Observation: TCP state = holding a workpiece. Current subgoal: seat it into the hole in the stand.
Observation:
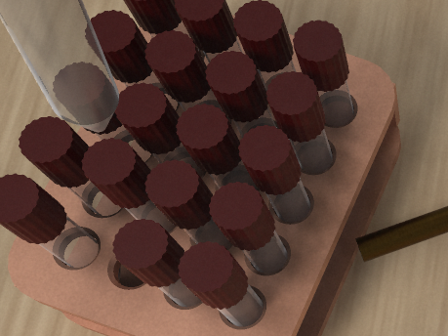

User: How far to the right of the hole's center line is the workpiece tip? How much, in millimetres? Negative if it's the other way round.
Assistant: 28.6
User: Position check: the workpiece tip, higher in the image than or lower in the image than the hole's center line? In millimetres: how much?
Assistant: 4.4 mm lower
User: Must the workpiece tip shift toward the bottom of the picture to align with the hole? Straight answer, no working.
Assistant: no
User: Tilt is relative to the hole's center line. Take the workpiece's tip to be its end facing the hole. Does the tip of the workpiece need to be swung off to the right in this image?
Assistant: Yes.
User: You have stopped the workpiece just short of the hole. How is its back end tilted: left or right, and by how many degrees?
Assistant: Right, 10.7°
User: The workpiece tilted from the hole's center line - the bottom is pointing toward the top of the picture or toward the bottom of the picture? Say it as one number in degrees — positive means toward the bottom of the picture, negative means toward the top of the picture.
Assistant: 0.3
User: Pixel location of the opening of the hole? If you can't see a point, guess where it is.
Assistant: [131, 267]
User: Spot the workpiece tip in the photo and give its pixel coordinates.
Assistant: [98, 125]
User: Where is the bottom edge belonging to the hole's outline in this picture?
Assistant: [128, 285]
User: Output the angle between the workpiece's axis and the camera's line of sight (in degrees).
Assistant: 31.2
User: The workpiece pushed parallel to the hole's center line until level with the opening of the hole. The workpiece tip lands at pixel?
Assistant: [235, 284]
